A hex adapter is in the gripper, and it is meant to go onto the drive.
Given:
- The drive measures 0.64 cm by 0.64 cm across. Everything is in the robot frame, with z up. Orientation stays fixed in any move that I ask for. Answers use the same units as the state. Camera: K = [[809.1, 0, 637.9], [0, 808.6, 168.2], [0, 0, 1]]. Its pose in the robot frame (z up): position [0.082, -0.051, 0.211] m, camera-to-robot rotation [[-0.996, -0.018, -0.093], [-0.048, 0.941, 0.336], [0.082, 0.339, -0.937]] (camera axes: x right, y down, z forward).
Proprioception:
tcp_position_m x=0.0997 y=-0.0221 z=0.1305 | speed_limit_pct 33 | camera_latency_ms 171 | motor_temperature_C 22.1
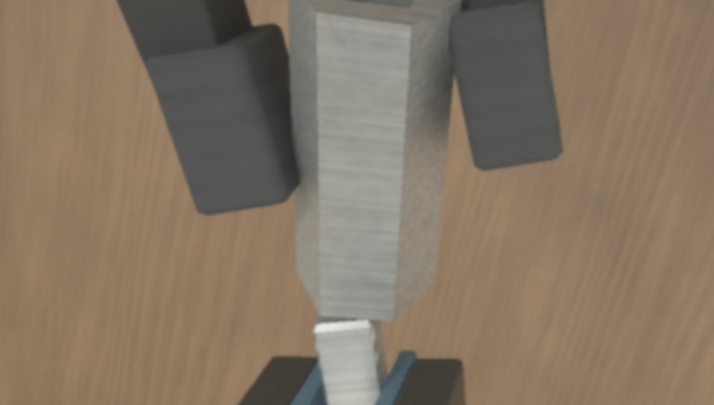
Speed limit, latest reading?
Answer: 33%
